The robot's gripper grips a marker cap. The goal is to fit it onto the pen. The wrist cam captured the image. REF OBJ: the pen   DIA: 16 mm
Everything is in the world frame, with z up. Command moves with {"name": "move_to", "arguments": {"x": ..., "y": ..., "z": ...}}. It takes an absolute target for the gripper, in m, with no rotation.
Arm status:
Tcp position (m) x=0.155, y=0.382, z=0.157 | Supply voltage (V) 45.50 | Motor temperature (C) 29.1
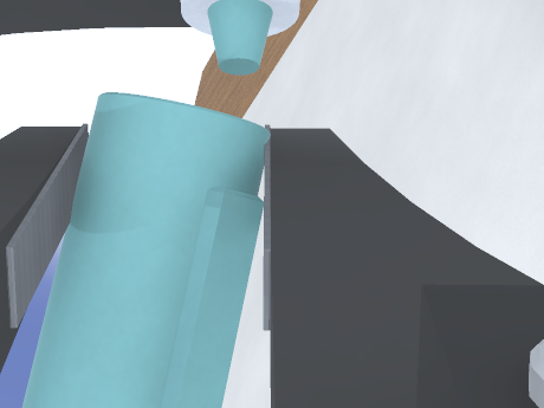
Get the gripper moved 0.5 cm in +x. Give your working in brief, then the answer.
Now at x=0.155, y=0.382, z=0.157
Move by x=0.005, y=0.000, z=0.000
x: 0.155 + 0.005 = 0.160
y: 0.382 + 0.000 = 0.382
z: 0.157 + 0.000 = 0.157
=> {"name": "move_to", "arguments": {"x": 0.160, "y": 0.382, "z": 0.157}}
